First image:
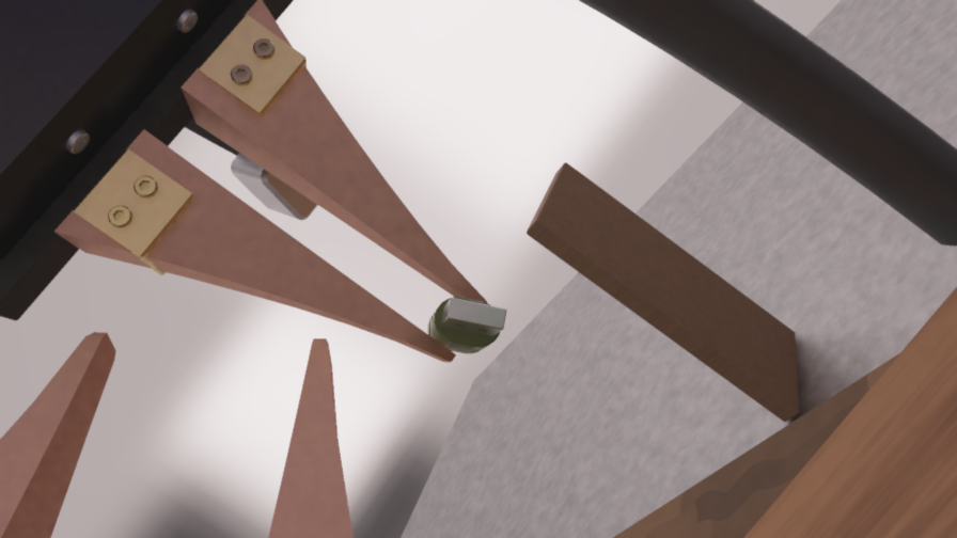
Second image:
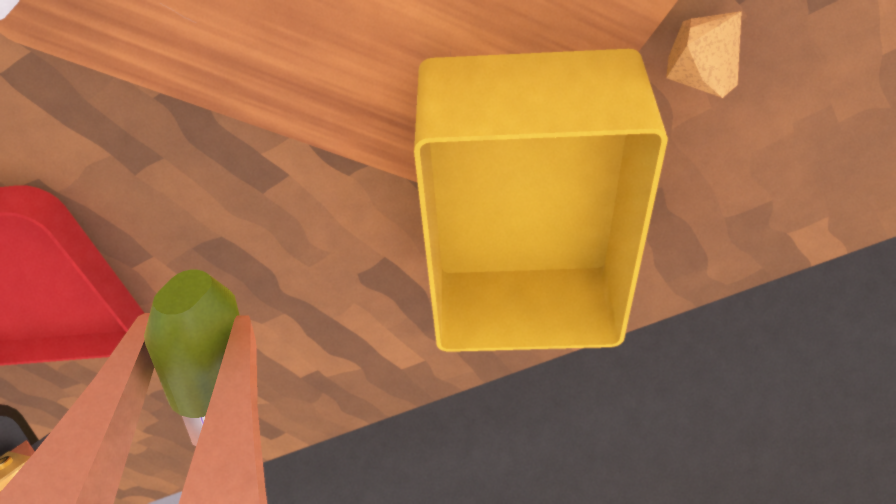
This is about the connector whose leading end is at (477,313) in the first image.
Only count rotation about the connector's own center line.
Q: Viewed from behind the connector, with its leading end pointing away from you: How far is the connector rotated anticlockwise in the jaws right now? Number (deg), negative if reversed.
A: -23.1
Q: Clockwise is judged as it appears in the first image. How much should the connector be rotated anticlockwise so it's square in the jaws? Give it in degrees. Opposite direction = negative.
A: -23.1
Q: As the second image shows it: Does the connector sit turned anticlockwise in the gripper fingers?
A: no
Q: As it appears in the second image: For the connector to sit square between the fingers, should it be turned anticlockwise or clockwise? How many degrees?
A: anticlockwise, 23.1°
